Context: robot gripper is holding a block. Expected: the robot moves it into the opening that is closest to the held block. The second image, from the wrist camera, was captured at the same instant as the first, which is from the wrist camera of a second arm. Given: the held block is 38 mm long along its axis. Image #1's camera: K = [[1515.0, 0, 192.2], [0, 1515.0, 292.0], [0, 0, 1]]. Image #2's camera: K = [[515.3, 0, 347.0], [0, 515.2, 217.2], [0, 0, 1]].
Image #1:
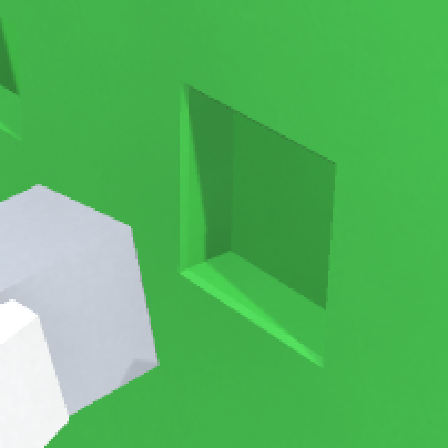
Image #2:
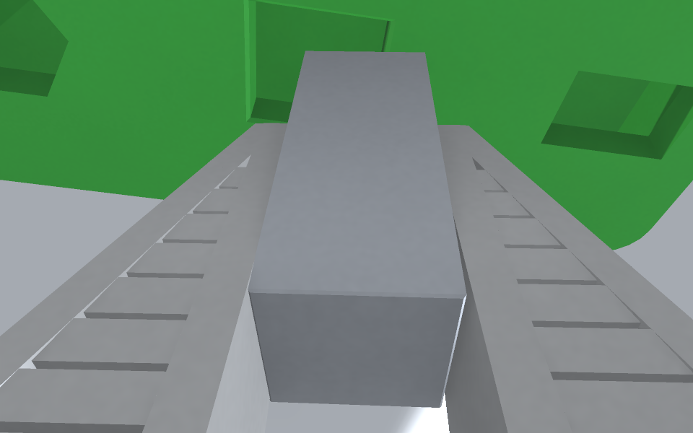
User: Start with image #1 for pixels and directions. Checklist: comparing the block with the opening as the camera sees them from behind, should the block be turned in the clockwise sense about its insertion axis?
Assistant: Yes

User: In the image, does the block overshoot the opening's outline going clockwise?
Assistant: No.

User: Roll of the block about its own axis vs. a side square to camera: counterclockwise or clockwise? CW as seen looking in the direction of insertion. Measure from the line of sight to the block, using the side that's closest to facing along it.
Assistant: clockwise

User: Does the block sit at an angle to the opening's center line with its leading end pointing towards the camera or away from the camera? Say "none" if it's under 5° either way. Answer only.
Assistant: none

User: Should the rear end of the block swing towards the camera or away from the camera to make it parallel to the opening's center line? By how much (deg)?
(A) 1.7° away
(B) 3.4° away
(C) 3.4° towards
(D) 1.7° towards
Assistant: C

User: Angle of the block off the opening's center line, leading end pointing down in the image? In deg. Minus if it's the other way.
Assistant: -5.0

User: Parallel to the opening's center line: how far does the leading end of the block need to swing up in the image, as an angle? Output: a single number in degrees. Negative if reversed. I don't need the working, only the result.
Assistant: -5.0

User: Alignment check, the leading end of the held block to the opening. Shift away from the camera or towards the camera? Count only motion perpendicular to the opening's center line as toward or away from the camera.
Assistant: towards

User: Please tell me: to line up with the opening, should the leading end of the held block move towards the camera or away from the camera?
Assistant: towards

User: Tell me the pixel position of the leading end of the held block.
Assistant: (99, 272)

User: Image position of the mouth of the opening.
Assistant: (250, 223)

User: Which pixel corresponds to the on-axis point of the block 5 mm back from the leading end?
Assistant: (56, 295)

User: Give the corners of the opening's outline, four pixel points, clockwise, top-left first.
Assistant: (184, 88), (331, 166), (318, 359), (182, 270)

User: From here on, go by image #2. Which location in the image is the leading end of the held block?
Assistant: (364, 104)

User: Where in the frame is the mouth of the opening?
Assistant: (314, 75)

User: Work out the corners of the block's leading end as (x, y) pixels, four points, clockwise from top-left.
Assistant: (305, 50), (424, 51), (415, 151), (311, 149)

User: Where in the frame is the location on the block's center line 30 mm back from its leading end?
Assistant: (358, 273)

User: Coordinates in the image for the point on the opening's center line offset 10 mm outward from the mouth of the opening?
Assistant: (307, 114)

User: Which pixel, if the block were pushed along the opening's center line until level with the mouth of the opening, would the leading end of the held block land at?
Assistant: (366, 56)

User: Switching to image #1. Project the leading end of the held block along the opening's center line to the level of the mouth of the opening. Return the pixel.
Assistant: (200, 232)
